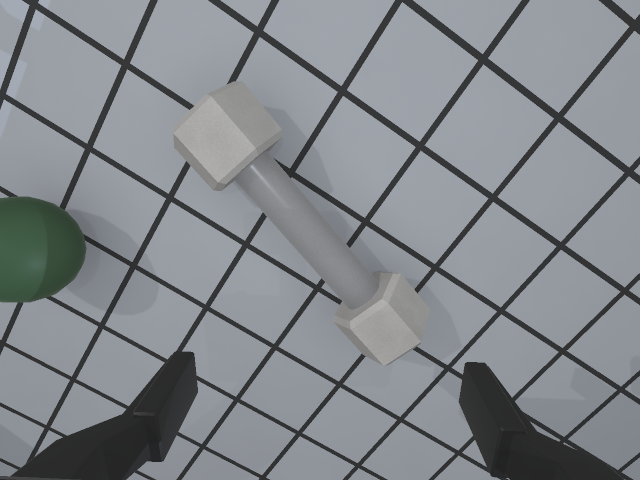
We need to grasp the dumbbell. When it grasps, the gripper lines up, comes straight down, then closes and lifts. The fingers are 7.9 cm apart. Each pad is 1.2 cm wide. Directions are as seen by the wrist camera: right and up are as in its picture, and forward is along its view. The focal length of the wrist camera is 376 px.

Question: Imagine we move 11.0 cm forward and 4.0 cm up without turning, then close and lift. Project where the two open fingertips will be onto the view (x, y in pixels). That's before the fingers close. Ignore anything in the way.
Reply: [256, 240] and [390, 243]

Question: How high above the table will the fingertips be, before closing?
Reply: 1.7 cm

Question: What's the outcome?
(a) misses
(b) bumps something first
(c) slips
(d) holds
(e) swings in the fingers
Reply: e

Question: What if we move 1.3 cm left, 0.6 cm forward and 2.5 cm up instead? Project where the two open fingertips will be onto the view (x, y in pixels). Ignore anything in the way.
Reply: [161, 287] and [412, 295]

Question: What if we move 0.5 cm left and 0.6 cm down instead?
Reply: [179, 393] and [443, 404]

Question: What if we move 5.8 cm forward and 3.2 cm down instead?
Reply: [238, 397] and [412, 404]
